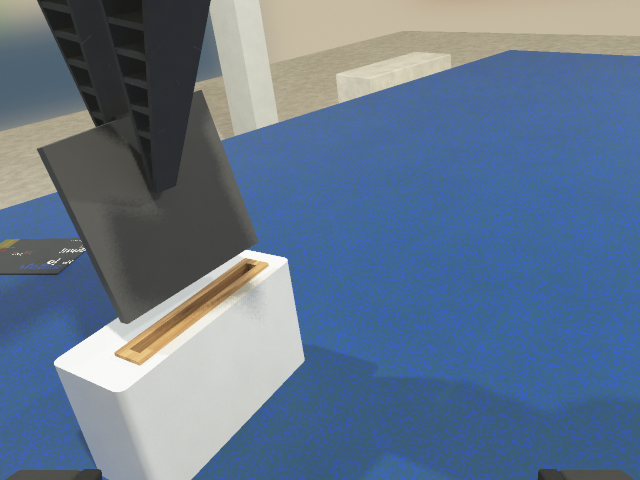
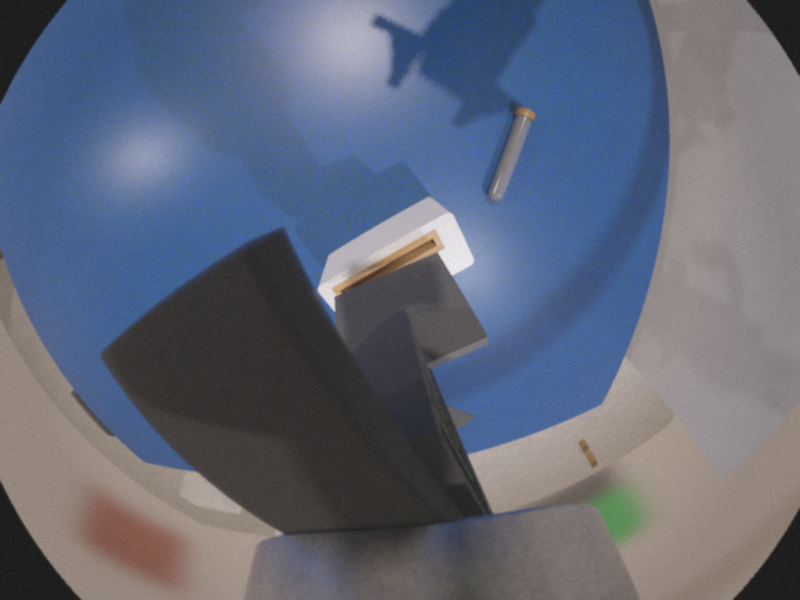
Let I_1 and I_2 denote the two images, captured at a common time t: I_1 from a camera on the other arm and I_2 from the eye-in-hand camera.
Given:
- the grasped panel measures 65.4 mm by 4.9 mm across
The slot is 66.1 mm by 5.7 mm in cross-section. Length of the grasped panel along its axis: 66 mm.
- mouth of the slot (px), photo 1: (198, 303)
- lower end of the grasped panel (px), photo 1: (195, 279)
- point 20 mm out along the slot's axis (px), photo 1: (187, 258)
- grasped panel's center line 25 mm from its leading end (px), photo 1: (170, 220)
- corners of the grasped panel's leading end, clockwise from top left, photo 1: (121, 323), (251, 241), (258, 241), (127, 324)
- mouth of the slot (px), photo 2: (387, 268)
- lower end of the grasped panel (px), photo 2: (386, 277)
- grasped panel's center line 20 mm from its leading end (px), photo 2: (393, 299)
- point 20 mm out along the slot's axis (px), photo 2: (389, 283)
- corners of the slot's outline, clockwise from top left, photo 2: (339, 291), (433, 238), (437, 246), (344, 297)
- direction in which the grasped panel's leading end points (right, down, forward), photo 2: [-0.23, -0.63, 0.74]
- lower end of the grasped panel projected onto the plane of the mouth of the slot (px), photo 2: (385, 269)
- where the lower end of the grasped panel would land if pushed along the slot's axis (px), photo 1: (201, 301)

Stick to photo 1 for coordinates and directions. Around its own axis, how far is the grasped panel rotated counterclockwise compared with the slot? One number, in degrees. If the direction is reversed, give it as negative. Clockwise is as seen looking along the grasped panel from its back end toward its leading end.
-7.5

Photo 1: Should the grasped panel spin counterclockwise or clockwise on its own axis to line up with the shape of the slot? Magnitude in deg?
7.5° counterclockwise

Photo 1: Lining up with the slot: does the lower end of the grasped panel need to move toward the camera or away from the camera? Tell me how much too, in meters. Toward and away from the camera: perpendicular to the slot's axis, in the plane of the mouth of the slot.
0.0008 m toward

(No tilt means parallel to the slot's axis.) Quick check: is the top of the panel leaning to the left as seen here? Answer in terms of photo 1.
Yes.

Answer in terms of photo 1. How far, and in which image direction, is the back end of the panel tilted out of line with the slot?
7.9° to the left

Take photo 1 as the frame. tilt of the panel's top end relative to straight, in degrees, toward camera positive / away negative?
-9.5°

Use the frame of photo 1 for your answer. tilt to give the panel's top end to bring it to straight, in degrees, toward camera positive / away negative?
+9.5°

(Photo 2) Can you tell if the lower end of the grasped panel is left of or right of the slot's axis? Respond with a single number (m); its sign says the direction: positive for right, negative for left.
-0.0013

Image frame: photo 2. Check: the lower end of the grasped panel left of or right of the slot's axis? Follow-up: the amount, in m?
0.0013 m left
